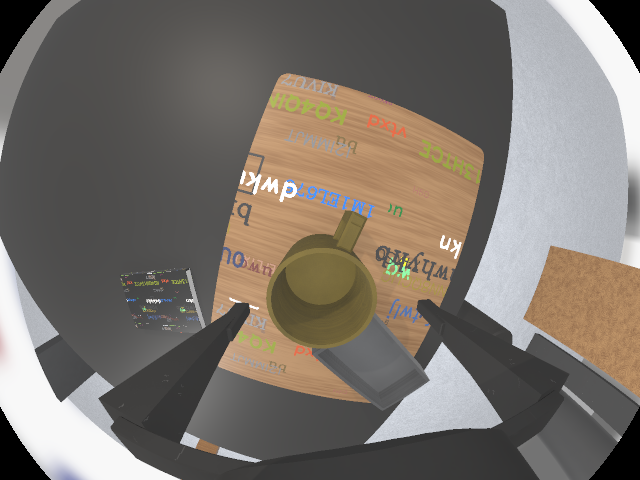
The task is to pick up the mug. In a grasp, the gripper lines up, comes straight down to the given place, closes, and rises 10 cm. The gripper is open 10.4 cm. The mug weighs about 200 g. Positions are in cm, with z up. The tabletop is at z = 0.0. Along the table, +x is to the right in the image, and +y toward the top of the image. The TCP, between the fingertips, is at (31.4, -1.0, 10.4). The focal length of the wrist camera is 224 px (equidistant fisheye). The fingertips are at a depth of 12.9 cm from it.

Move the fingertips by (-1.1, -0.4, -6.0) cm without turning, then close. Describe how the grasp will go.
It's held firmly, and lifts cleanly.

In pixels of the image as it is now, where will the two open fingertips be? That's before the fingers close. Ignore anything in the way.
(257, 282) and (377, 281)
